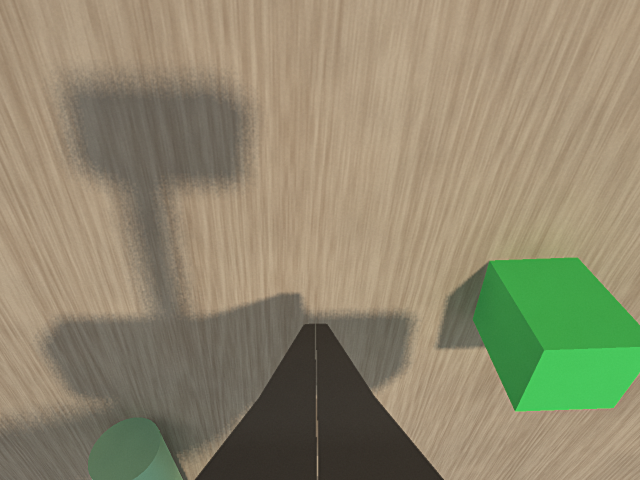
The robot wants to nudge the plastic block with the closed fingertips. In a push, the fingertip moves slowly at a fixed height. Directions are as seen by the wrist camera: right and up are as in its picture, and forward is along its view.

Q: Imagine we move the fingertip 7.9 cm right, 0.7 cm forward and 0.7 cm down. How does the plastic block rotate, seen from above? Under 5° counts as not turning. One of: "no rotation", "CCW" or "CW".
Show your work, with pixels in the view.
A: The push goes from [315, 327] to [542, 343].
In the view, it goes mostly right.
The center of mass is at [548, 330]. Projected to the push's height, it's at [556, 343].
The push's line passes through the center of mass.
Pushing right, through the center of mass, slides it with almost no turn.
Answer: no rotation

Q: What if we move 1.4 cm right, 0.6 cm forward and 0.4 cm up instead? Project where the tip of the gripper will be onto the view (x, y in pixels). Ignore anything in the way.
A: [356, 311]

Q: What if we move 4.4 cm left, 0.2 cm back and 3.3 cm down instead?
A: [179, 430]

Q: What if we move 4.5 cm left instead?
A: [178, 327]

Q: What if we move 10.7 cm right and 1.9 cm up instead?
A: [639, 269]
